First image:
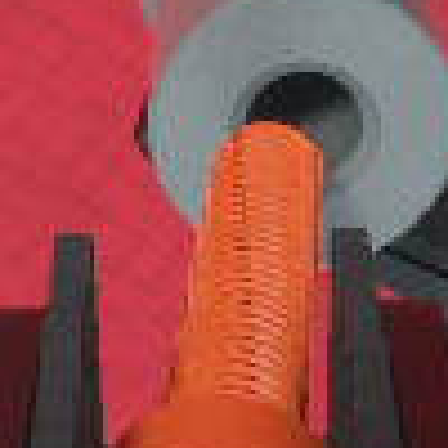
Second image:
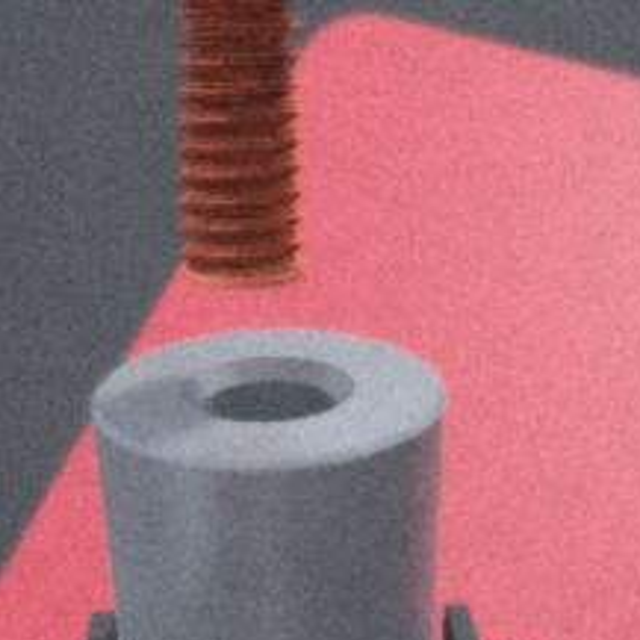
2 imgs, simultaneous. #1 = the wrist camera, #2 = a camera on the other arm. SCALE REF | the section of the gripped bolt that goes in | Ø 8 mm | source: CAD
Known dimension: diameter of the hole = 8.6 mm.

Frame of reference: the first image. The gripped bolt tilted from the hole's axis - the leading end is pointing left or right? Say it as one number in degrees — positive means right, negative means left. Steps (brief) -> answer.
Leading end at (267, 173)
30 mm back along its center line: (240, 374)
If it were straight, that would be at (285, 404)
The difference has a component of 42.1 px left
At about 17.84 px/mm, that's 42.1 / 17.84 = 2.4 mm
Its tail end leans asin(2.4 / 30) = 5° that way, so its leading end points right
Final answer: +5
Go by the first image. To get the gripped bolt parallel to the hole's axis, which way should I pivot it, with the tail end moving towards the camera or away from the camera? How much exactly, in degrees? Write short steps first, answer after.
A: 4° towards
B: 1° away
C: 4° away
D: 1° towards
If it were straight, the gripped bolt would be seen about 26° from end-on
It's seen about 22° from end-on
Its tail end leans 26 - 22 = 4° towards the camera, so its leading end points away from the camera
Final answer: C
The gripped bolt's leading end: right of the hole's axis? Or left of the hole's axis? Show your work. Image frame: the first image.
Leading end at (267, 173), hole at (304, 133)
Gap along the axis ≈ 6.2 mm
Pushed straight in, it lands at (265, 135)
Its miss has a component of 39.5 px left
Scale that way ≈ 13.94 px/mm
Offset = 39.5 / 13.94 = 2.8 mm
Final answer: left
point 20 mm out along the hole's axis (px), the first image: (320, 265)
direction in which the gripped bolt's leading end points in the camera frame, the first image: [0.09, -0.48, 0.87]
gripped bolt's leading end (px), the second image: (243, 277)
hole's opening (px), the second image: (267, 387)
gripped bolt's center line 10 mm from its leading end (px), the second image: (239, 99)
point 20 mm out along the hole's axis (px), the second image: (254, 34)
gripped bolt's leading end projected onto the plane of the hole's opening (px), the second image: (247, 373)
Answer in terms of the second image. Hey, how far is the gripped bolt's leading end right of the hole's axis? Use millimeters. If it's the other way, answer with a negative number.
-1.2
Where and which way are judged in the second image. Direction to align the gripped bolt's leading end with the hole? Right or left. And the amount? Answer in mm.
1.2 mm right
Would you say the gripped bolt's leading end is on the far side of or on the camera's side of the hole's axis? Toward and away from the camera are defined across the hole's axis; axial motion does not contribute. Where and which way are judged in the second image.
far side
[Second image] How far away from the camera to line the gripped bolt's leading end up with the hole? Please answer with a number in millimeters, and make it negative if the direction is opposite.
-2.5
